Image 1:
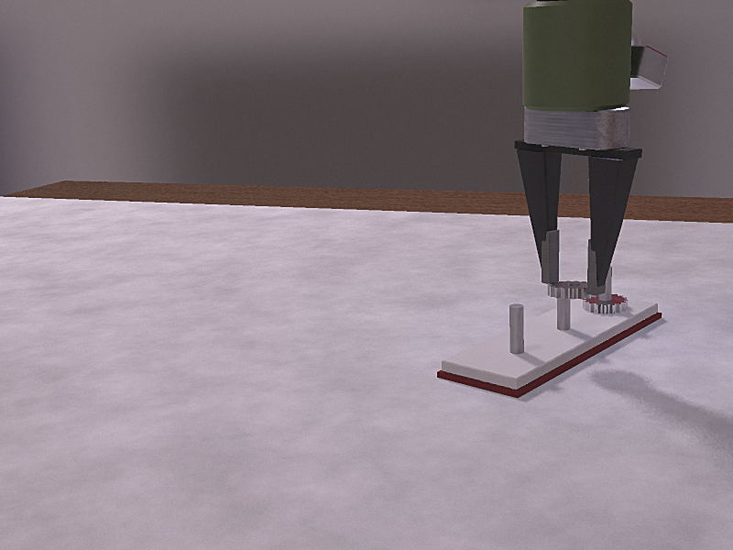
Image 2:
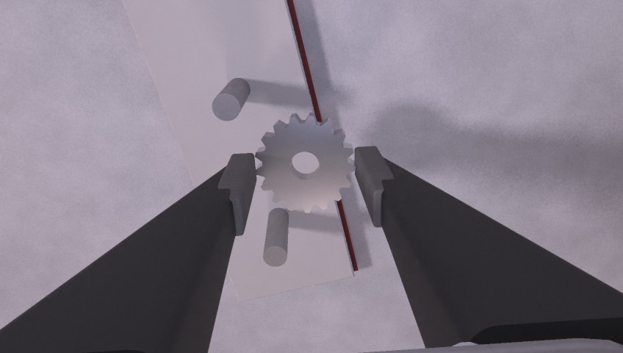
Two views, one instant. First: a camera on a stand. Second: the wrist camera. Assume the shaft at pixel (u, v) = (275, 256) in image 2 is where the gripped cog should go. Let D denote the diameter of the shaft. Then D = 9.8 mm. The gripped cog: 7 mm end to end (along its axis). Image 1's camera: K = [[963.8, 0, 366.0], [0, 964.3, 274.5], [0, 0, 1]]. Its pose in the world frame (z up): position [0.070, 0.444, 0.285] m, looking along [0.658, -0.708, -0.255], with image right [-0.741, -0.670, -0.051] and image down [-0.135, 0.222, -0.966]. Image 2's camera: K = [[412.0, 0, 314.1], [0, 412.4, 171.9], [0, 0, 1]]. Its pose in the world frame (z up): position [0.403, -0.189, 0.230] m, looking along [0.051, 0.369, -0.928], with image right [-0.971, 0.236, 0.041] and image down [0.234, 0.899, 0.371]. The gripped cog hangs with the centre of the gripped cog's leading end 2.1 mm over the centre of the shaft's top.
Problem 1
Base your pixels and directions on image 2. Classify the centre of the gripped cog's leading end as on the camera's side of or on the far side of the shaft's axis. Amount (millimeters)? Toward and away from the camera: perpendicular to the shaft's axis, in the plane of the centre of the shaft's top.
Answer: Camera's side, 42.7 mm
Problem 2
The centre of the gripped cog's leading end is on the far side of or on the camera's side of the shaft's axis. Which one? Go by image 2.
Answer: Camera's side
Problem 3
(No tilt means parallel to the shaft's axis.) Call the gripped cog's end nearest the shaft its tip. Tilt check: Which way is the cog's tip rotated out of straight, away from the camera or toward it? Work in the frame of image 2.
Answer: The tip is rotated 4° away from the camera.
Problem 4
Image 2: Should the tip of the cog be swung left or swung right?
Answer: It should be swung left.
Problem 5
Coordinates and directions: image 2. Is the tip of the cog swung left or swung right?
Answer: It's swung right.
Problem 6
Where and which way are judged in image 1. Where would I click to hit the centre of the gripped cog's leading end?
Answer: (572, 294)
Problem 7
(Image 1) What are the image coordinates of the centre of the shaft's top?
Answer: (516, 305)
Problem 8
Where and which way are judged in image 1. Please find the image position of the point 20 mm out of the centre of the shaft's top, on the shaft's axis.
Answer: (516, 278)
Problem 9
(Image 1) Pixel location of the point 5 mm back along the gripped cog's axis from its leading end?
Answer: (572, 288)
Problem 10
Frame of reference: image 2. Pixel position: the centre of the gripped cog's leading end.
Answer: (305, 160)
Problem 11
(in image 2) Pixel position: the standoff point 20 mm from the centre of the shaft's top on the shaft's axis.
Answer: (272, 287)
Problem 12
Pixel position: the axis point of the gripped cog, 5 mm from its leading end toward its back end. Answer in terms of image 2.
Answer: (305, 164)
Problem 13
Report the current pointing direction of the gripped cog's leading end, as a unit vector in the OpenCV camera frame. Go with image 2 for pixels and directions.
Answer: [0.03, -0.30, 0.95]
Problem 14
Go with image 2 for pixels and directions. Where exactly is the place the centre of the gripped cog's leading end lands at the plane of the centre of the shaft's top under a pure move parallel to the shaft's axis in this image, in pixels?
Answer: (305, 158)
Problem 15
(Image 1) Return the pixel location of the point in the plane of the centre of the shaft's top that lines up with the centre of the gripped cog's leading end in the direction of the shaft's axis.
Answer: (572, 297)
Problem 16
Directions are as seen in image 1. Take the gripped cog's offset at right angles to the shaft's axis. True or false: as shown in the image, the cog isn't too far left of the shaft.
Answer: True
